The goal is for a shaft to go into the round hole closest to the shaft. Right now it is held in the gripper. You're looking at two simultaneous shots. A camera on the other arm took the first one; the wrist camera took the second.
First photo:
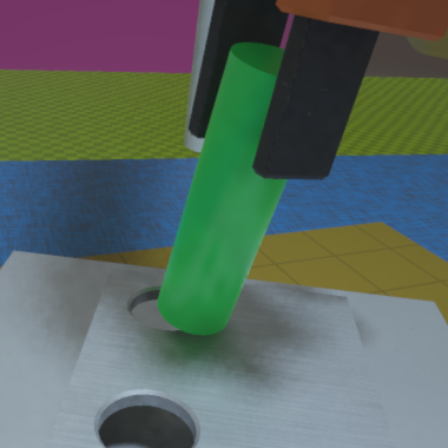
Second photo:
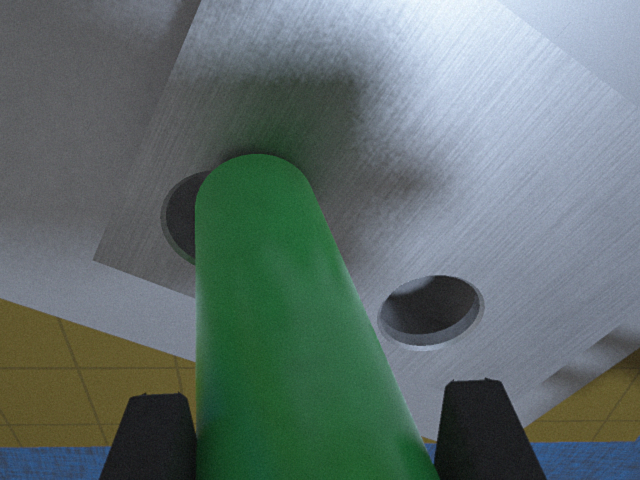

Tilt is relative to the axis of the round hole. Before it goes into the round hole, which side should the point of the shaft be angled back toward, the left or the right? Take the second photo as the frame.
It should be angled back toward the right.
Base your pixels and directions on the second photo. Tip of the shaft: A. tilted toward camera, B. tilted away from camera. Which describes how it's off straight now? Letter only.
B
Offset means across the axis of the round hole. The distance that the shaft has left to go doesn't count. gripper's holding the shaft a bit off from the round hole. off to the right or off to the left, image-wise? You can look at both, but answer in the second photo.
to the right
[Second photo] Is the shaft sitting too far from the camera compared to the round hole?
No
